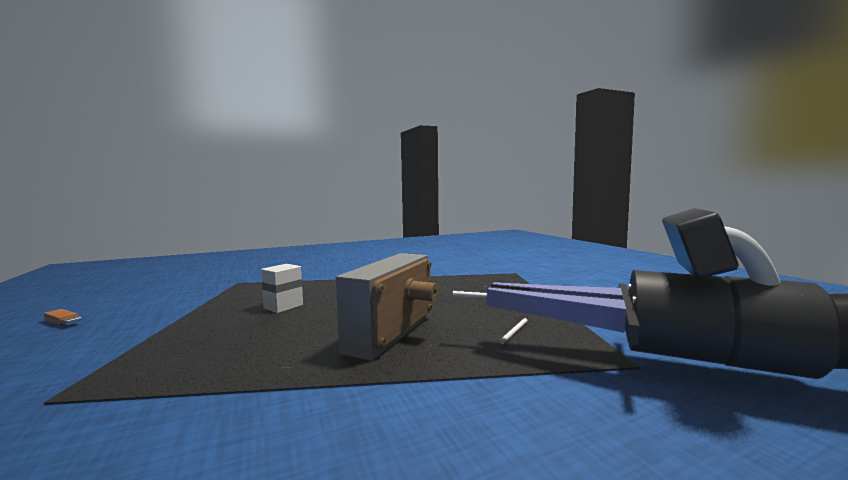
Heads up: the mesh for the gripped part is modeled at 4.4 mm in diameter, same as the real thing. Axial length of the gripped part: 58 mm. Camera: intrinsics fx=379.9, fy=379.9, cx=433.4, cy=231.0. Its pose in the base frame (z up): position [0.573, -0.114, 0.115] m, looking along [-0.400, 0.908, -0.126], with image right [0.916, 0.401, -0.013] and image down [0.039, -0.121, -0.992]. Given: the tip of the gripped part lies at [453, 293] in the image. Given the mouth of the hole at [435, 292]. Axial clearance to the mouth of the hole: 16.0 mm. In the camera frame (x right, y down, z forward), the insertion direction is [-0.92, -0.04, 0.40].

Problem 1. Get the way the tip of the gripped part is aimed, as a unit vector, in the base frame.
[-0.98, -0.18, 0.01]
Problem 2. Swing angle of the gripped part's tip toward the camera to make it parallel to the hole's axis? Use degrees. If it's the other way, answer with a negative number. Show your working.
If it were straight, the gripped part would be seen about 70° from end-on
It's seen about 80° from end-on
Its rear end leans 80 - 70 = 10° away from the camera, so its tip points toward the camera
Final answer: -10
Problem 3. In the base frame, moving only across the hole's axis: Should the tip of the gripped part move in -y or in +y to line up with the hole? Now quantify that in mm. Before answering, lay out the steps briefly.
Move down in the image ≈ 0.6 mm, along [0.00, -0.30, -0.95]
Move away from the camera ≈ -2.1 mm, along [0.00, 0.95, -0.30]
y: 0.6 × -0.3 + -2.1 × 0.95 = -2.2 mm
Final answer: 2.2 mm -y
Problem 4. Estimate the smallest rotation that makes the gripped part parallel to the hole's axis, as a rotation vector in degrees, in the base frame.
[0, -1, -10]
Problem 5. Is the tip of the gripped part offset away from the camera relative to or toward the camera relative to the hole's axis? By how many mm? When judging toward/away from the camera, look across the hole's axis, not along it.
Hard to tell from this view: somewhere between 0.0 mm and 10.0 mm away. A closer look or another angle would help.
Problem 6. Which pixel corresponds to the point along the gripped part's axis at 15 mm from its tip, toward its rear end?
[470, 294]
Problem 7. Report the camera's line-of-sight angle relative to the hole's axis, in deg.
67
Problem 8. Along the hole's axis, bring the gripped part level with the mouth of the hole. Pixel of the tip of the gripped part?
[435, 291]
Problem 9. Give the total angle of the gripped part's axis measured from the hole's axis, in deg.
10
